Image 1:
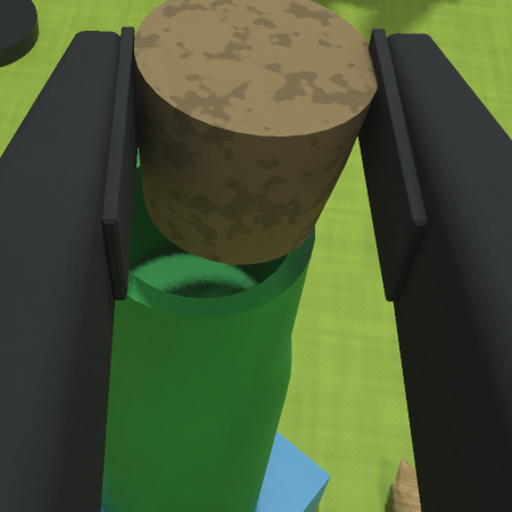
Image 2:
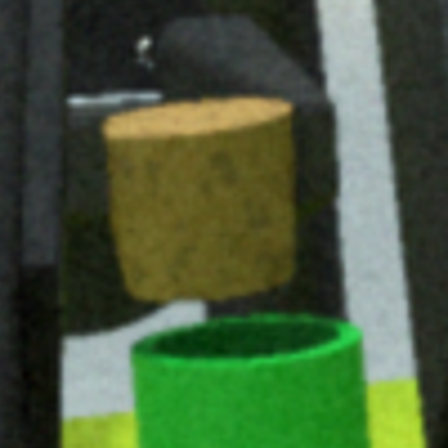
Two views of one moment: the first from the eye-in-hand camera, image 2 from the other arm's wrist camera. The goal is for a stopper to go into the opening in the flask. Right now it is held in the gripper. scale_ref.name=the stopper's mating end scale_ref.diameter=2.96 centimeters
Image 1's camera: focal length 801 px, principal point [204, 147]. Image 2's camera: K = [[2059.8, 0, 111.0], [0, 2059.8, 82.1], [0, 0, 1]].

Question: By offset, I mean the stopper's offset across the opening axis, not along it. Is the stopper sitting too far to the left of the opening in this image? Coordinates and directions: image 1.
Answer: No
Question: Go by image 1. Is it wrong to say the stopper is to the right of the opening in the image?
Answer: No
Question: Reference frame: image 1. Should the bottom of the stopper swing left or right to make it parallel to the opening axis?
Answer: right
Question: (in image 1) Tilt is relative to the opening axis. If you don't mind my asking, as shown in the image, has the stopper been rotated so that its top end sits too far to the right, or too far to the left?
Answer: Its top end sits 3° too far to the right.
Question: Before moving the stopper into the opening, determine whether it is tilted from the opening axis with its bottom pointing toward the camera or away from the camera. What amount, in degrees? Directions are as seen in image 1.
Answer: 3 degrees toward
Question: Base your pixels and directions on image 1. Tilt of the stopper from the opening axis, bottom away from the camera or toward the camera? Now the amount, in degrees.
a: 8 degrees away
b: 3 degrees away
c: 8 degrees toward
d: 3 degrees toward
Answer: d
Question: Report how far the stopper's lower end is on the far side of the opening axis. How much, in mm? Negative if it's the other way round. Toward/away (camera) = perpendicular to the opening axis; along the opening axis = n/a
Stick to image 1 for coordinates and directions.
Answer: -2.7
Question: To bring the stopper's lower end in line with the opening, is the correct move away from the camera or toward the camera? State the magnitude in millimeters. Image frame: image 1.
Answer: 2.7 mm away
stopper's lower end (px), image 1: [231, 194]
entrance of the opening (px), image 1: [200, 218]
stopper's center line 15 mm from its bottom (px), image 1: [245, 120]
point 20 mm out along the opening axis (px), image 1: [207, 130]
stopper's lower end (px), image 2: [210, 280]
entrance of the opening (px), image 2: [245, 339]
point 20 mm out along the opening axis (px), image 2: [235, 215]
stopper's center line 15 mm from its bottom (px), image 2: [199, 188]
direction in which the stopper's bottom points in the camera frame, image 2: [0.12, 0.98, 0.13]
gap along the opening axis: 9.6 mm
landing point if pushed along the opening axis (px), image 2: [214, 339]
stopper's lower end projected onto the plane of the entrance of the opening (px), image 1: [226, 234]
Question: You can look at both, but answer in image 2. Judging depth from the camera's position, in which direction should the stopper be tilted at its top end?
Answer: Away from the camera's position
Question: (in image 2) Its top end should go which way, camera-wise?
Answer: Away from the camera.
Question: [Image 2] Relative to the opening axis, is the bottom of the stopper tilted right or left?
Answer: right
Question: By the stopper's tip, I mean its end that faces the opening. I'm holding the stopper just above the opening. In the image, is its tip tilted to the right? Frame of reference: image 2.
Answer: Yes
